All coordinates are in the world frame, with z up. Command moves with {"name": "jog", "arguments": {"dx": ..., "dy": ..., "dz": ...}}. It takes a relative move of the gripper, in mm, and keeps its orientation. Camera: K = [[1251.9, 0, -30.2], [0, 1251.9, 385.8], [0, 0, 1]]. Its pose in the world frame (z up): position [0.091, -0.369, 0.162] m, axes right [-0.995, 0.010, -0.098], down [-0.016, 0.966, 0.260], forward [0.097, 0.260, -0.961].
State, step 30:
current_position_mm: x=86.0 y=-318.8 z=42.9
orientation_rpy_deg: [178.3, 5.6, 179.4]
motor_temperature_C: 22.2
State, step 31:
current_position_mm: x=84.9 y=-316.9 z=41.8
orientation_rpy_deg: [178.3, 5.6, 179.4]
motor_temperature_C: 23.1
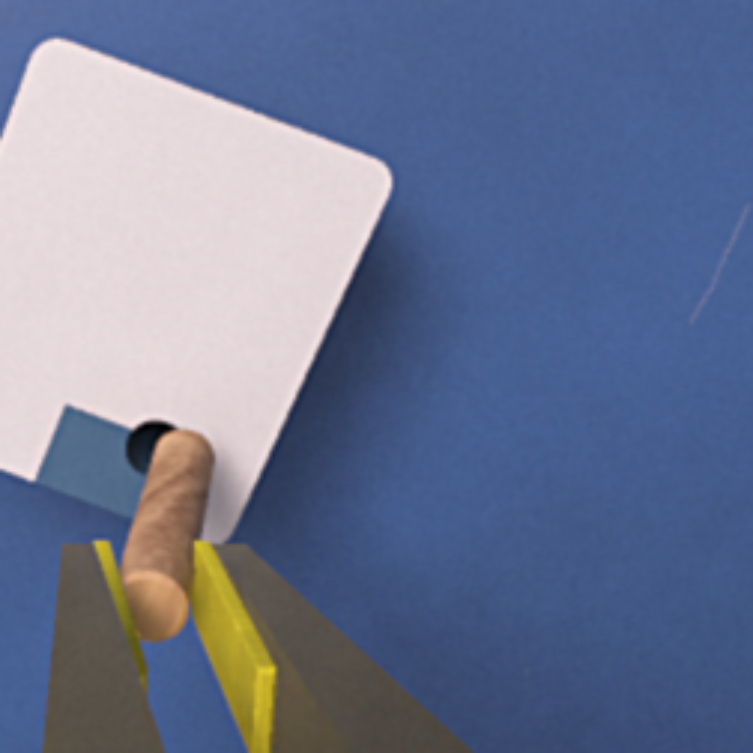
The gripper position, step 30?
x=86.0 y=-318.8 z=42.9
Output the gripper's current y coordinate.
-316.9 mm
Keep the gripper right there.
{"name": "jog", "arguments": {"dx": 0.0, "dy": 0.0, "dz": 0.0}}
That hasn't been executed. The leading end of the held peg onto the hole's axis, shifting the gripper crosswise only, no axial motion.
{"name": "jog", "arguments": {"dx": 3.6, "dy": 0.4, "dz": 0.0}}
